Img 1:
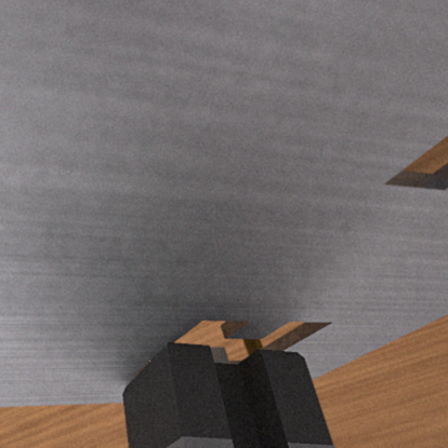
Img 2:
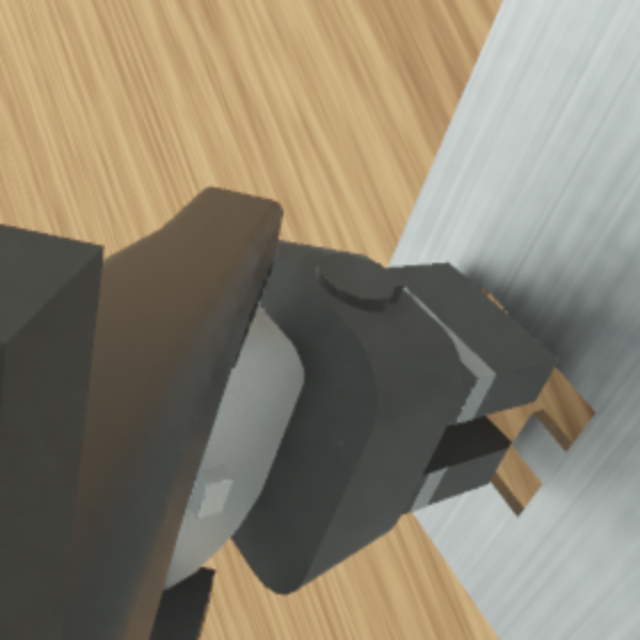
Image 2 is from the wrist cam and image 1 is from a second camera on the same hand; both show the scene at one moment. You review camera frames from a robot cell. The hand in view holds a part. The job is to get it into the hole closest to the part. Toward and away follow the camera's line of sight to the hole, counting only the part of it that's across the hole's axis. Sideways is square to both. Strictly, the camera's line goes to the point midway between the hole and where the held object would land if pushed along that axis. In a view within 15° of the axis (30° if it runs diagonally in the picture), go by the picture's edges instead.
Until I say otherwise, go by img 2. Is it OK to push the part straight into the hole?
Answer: No. Swing the part's back end 3 deg toward the bottom of the picture and 6 deg further from the camera, pivoting on its leading end. Turn it 7 deg clockwise, as seen from its back end. Shift the part 7.6 mm toward the bottom of the picture and 2.2 mm nearer to the camera. Then slide it straight in.
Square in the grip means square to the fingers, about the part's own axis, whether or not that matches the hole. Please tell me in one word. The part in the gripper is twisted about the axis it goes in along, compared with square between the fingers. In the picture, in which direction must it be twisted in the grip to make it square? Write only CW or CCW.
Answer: CCW
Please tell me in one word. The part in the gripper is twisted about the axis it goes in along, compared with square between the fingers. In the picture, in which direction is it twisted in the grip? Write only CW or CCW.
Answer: CW
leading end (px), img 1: [205, 370]
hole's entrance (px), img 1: [226, 349]
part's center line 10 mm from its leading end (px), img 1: [215, 416]
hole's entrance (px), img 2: [500, 403]
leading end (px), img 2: [473, 371]
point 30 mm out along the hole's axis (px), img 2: [379, 446]
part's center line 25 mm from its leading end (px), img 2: [379, 391]
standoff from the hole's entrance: 2.1 mm
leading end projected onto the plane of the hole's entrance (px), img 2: [481, 368]
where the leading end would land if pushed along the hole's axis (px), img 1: [202, 361]
